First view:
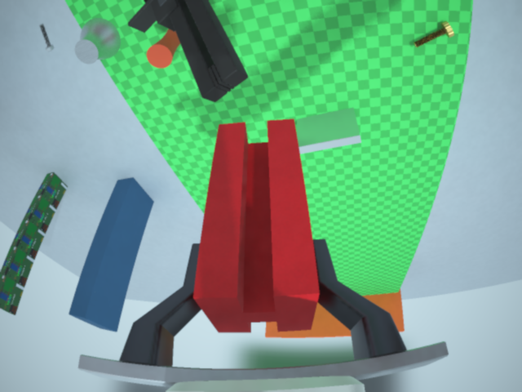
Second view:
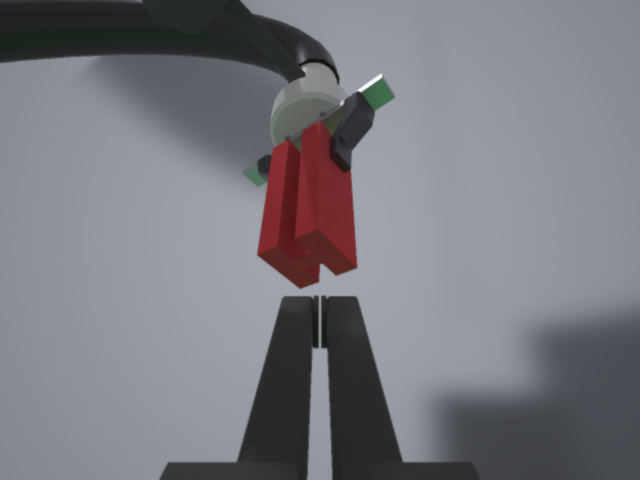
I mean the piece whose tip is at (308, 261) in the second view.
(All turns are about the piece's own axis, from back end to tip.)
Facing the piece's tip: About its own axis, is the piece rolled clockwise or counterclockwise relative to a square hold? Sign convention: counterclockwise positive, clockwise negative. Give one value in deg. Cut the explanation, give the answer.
-4
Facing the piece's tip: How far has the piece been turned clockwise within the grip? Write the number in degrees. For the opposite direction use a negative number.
4
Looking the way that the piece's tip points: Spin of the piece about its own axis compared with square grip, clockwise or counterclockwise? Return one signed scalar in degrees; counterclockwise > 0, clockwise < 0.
4
